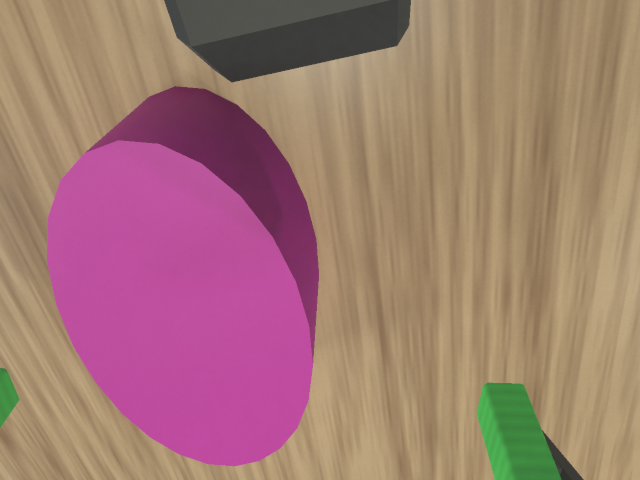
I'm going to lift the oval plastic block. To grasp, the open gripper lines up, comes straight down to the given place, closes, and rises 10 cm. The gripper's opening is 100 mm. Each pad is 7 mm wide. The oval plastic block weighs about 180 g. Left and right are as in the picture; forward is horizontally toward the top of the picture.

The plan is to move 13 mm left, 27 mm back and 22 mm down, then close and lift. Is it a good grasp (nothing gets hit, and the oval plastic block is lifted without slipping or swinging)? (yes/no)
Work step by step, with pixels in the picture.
Open fingertips: (41, 392) and (398, 403)
Their height above the table: 38 mm
Way in: clear.
The fingers overlap it by 3 mm from their tips.
Width at the pads: 54 mm
Once gripped, the pads press on it about 20° from head-on.
Weight: about 180 g
Center of mass: (206, 287), 25 mm horizontally from the middle of where it's gripped
The pads can hold that.
Answer: yes

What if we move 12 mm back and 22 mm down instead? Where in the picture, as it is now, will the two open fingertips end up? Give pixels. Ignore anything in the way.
(73, 354) and (452, 365)

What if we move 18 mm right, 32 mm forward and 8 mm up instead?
(36, 292) and (632, 307)

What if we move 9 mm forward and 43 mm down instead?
(88, 243) and (448, 250)

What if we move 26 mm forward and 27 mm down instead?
(42, 220) and (470, 229)

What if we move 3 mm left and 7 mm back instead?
(12, 404) and (462, 418)

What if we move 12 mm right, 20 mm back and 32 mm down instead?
(135, 350) and (483, 360)

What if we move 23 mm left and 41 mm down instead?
(13, 274) and (363, 282)
